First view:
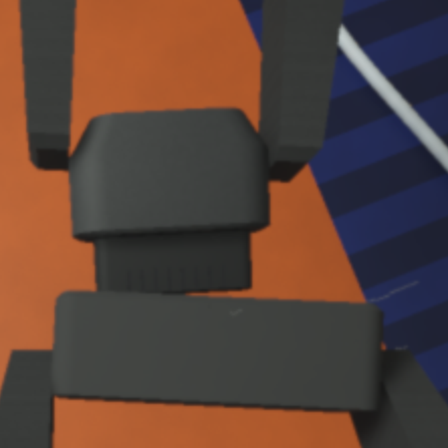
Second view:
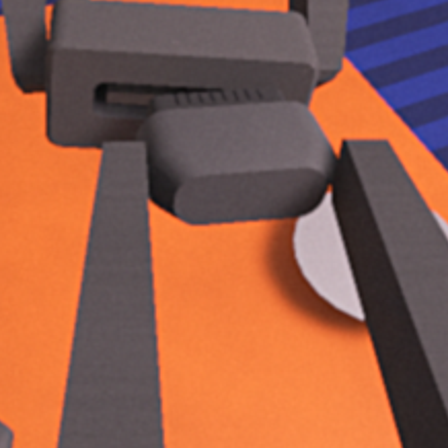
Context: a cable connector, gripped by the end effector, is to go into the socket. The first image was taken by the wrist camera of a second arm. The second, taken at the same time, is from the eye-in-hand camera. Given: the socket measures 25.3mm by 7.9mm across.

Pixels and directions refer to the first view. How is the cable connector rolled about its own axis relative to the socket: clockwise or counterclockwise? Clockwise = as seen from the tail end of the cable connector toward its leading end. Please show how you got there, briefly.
Across its leading end, its midline runs from (96, 298) to (249, 289)
Matched to the socket, that would run from (96, 298) to (251, 289)
So it's rolled about 5° counterclockwise
Answer: counterclockwise
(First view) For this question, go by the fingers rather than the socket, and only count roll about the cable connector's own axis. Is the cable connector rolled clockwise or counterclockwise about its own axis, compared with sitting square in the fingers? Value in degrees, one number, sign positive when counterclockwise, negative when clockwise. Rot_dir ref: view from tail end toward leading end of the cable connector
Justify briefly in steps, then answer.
Across its leading end, its midline runs from (96, 298) to (249, 289)
Square in the fingers, that would run from (96, 298) to (249, 289)
So it's rolled about 0°
Answer: 0
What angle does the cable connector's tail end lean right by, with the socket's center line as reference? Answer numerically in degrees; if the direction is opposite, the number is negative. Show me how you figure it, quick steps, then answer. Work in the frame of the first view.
Leading end at (173, 293)
20 mm back along its center line: (167, 168)
If it were straight, that would be at (179, 172)
The difference has a component of 11.3 px left
At about 6.21 px/mm, that's 11.3 / 6.21 = 1.8 mm
Its tail end leans asin(1.8 / 20) = 5° that way, so its leading end points right
Answer: -5
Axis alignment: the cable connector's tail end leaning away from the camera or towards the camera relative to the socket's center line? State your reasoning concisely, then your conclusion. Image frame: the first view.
Leading end at (173, 293)
20 mm back along its center line: (167, 168)
If it were straight, that would be at (179, 172)
The difference has a component of 4.9 px towards the camera
At about 1.96 px/mm, that's 4.9 / 1.96 = 2.5 mm
Its tail end leans asin(2.5 / 20) = 7° that way, so its leading end points away from the camera
Answer: towards
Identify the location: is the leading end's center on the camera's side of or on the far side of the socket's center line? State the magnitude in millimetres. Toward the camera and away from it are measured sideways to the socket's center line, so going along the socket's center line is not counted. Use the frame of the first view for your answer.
1.5 mm to the camera's side
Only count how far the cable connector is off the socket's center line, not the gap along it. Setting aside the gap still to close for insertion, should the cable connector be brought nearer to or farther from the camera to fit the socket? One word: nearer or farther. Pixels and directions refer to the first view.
farther
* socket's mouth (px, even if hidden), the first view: (232, 307)
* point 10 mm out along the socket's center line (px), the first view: (235, 246)
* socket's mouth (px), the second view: (160, 103)
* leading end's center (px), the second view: (214, 109)
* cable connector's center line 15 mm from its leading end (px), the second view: (232, 153)
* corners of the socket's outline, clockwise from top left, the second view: (94, 81), (231, 89), (224, 123), (91, 116)
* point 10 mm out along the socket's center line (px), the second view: (163, 136)
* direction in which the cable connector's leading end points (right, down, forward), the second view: [-0.12, -0.60, 0.79]
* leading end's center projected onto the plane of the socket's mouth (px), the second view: (213, 103)
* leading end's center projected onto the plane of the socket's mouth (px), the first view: (172, 304)
